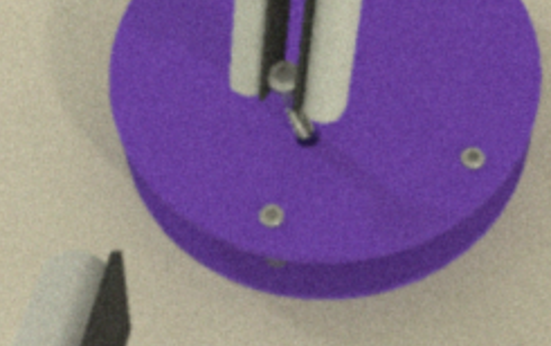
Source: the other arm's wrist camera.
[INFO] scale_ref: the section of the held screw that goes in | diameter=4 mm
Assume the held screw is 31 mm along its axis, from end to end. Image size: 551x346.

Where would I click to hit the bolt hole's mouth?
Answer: [307, 135]
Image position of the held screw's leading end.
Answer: [304, 129]
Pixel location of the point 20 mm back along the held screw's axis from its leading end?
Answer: [291, 95]
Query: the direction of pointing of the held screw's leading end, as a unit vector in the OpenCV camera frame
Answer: [0.06, 0.36, 0.93]
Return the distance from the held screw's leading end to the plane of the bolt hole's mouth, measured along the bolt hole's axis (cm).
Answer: 0.29
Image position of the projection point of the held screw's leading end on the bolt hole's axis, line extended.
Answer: [306, 128]
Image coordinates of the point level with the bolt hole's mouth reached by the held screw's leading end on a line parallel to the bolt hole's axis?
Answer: [304, 136]
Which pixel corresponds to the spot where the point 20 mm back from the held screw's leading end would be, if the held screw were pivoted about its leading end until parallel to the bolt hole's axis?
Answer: [300, 78]
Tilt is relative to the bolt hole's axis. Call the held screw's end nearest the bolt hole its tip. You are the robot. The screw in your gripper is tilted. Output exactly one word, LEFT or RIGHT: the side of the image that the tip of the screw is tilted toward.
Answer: RIGHT
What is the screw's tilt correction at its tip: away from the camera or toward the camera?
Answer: The tip needs 10° toward the camera.
